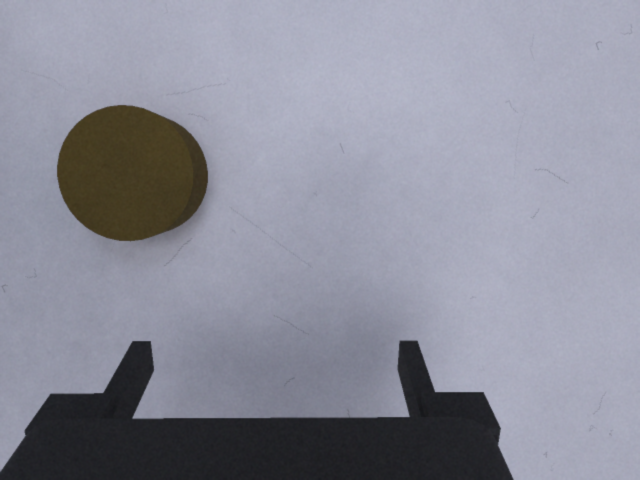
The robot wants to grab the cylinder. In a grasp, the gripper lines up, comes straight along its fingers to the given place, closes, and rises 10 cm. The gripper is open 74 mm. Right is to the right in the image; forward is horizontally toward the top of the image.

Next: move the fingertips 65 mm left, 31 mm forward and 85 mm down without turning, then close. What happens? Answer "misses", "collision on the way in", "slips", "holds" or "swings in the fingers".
slips
